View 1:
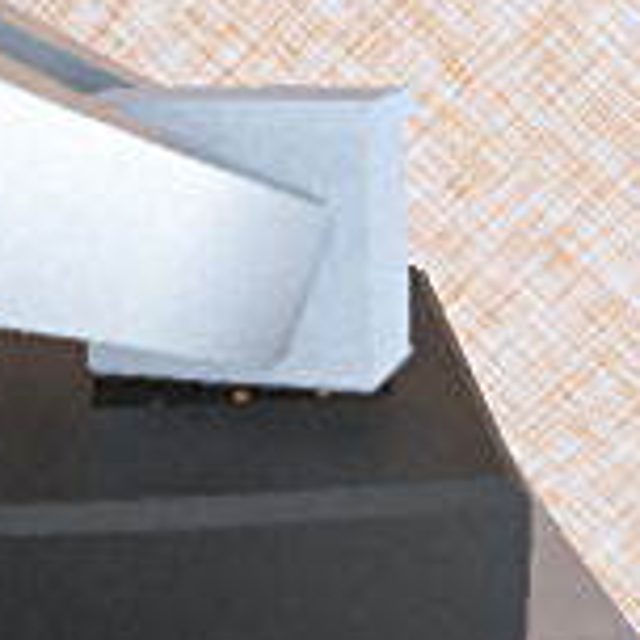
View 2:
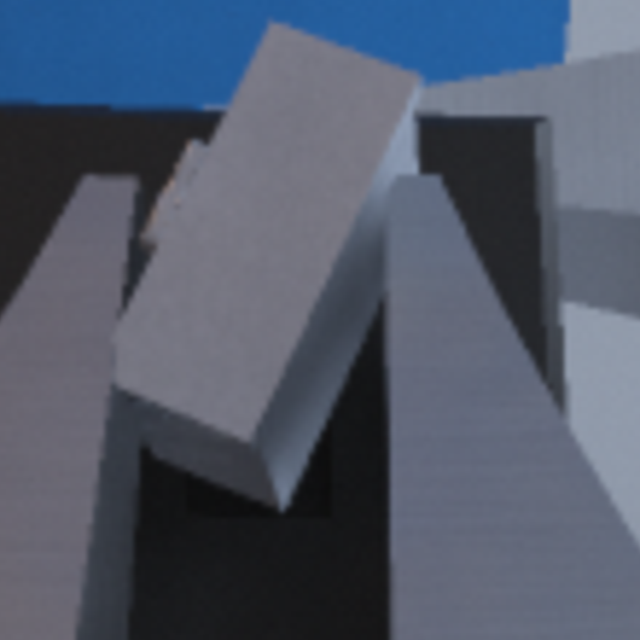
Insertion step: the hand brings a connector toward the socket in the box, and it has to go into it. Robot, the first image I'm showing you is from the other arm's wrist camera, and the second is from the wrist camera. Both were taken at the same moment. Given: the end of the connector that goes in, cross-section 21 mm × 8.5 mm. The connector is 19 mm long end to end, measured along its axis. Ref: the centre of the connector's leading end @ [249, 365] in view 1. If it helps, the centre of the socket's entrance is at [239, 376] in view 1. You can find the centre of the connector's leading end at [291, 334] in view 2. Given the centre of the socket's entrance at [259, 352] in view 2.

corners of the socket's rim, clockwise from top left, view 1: [95, 360], [378, 344], [394, 392], [89, 409]
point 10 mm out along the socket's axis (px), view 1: [233, 246]
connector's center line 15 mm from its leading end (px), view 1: [239, 155]
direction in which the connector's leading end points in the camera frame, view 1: [0.04, 0.99, 0.12]
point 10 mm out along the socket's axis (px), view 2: [265, 300]
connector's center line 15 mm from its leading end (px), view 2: [268, 251]
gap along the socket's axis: 1.6 mm
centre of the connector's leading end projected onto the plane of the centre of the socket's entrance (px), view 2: [289, 342]
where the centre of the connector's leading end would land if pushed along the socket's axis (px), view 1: [250, 386]
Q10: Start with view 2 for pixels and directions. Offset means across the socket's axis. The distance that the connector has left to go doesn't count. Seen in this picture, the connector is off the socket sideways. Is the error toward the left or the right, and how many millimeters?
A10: Toward the right, 1.8 mm
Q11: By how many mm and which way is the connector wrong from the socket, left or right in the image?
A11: 1.8 mm right
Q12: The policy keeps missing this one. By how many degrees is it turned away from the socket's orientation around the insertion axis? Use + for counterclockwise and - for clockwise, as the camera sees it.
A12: -24°
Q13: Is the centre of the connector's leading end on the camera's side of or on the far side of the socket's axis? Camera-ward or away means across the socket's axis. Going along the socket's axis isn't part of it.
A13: far side
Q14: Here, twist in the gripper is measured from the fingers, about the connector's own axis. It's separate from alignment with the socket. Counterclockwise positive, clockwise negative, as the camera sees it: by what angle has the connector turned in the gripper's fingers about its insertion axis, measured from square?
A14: -24°
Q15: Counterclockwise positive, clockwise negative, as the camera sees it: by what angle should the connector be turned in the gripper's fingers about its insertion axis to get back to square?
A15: 24°
